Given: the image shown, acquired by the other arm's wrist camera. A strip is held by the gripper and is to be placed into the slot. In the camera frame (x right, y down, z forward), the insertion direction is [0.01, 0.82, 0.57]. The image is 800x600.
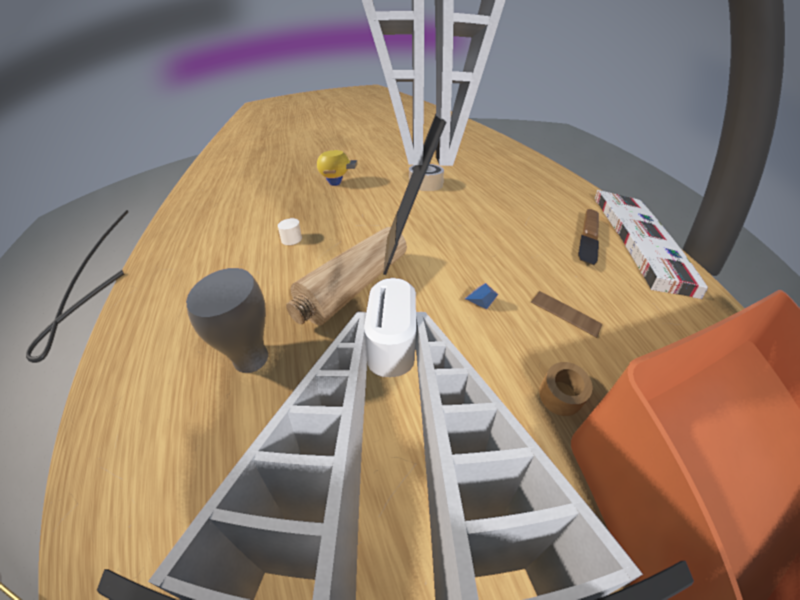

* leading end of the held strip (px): [386, 254]
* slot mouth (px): [381, 305]
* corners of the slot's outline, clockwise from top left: [381, 286], [385, 286], [381, 327], [376, 327]
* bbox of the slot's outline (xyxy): [376, 286, 385, 327]
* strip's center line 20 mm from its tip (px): [409, 194]
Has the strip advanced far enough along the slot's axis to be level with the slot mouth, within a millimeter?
no
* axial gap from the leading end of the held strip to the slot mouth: 18.5 mm
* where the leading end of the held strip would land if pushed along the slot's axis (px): [387, 305]
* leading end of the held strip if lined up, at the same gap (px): [379, 254]
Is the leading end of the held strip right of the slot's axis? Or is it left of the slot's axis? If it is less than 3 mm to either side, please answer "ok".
ok
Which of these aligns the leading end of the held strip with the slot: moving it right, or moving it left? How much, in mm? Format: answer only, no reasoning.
left, 2.1 mm
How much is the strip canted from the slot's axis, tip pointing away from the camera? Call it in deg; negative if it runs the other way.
4
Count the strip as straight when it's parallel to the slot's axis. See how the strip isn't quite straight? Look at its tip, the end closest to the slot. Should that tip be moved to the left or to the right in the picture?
Right
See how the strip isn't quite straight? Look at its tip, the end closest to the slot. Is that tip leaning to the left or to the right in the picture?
Left
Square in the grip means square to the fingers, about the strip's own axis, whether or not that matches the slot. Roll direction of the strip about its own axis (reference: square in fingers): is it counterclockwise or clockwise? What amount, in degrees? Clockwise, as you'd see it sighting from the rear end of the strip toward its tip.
clockwise, 1°
